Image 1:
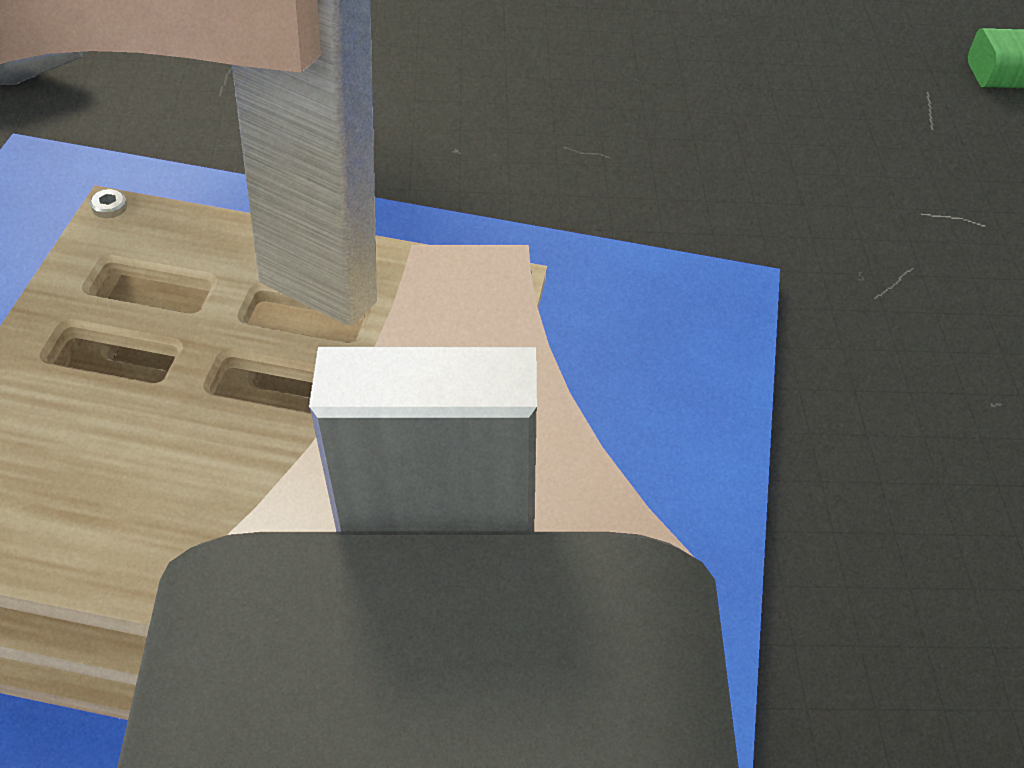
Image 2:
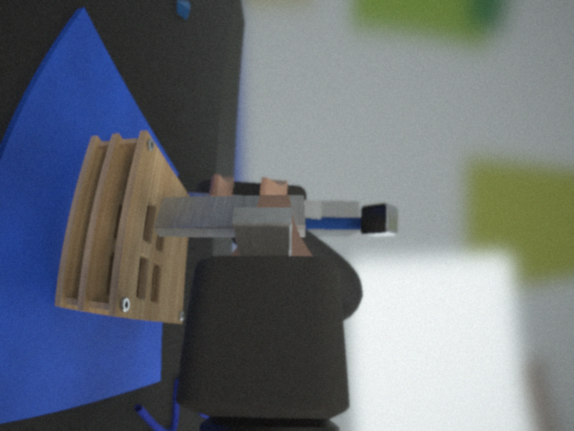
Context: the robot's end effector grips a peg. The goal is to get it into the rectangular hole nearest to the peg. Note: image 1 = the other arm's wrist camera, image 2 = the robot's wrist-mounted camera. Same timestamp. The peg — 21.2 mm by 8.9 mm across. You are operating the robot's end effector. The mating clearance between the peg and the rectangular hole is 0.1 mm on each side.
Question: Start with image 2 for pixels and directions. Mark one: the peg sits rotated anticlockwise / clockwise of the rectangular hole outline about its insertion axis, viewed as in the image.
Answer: clockwise

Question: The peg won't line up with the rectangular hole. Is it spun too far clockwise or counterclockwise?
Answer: It's spun 20° too far clockwise.

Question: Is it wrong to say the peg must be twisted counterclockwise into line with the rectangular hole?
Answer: No

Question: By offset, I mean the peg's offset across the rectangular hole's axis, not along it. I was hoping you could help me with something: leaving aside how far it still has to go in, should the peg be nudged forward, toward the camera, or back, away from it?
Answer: forward

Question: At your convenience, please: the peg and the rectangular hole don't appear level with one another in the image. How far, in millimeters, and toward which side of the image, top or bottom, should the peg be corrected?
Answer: Toward the bottom, 2.7 mm

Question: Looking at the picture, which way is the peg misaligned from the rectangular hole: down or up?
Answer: Up
